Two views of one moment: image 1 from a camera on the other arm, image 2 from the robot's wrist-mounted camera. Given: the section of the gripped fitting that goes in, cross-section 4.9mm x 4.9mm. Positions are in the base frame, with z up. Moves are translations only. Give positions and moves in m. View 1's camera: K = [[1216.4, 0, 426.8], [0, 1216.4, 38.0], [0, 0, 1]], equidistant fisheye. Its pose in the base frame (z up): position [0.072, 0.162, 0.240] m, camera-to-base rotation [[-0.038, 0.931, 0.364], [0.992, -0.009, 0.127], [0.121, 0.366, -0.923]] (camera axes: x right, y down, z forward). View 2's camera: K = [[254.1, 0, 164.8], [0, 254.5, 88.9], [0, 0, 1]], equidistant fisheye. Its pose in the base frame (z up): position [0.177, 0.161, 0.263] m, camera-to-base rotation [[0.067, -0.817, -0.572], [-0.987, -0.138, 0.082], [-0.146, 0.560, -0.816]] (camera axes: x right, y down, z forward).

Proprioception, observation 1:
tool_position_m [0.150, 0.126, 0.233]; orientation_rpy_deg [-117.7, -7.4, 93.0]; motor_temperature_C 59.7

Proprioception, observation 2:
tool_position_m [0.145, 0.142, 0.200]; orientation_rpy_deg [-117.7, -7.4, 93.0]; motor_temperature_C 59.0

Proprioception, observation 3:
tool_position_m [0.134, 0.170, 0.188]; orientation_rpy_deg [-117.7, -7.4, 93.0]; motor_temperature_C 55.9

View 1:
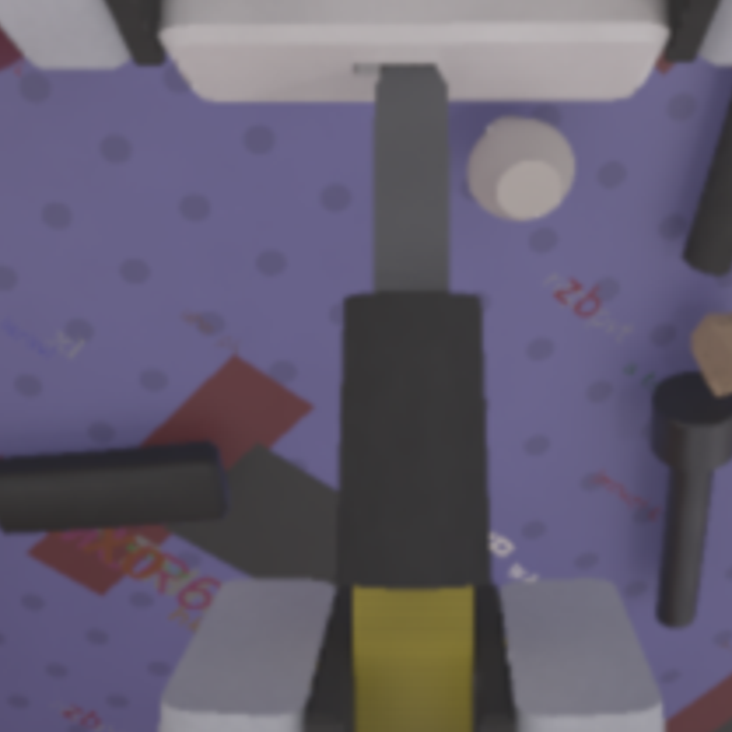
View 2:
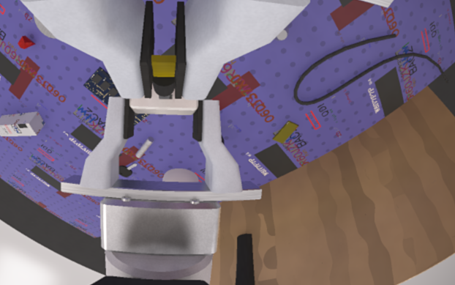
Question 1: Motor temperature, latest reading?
55.9 C
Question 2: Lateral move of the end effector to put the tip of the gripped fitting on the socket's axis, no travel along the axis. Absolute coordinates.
[0.135, 0.169, 0.187]
